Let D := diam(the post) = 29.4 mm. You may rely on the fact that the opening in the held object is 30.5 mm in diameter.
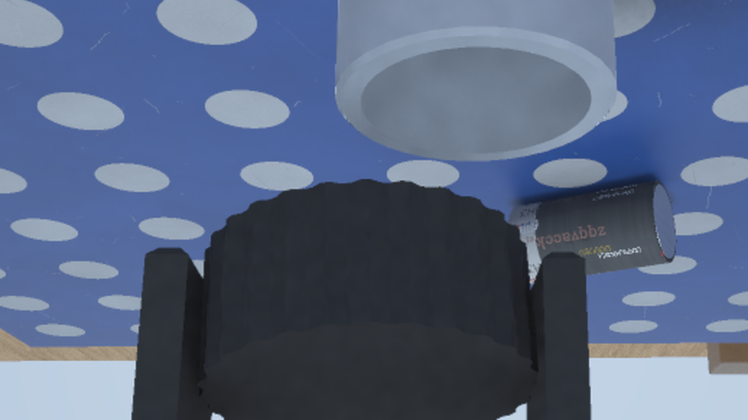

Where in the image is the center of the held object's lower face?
(367, 265)
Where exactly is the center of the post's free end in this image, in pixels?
(475, 105)
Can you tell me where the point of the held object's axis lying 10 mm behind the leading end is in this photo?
(369, 349)
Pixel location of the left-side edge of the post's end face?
(341, 104)
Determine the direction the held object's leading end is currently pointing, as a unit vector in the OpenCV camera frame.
[-0.05, -0.90, 0.43]
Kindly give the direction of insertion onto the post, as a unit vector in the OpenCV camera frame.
[0.00, -0.96, 0.28]
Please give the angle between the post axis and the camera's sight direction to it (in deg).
63°
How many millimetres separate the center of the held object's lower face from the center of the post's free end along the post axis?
14.6 mm
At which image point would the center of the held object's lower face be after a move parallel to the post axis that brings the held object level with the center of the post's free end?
(370, 143)
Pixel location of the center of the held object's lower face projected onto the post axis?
(476, 236)
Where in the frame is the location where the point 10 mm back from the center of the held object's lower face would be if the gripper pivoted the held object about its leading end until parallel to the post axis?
(365, 354)
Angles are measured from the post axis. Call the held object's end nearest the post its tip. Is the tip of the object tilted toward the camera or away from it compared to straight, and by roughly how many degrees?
Away from the camera, 9°
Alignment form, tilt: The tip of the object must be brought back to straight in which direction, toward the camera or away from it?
The tip must be brought back 9° toward the camera.
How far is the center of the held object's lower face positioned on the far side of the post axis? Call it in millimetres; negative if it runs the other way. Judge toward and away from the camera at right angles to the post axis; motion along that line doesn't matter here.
9.4
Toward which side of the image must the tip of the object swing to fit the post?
Right
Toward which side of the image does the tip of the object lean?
Left
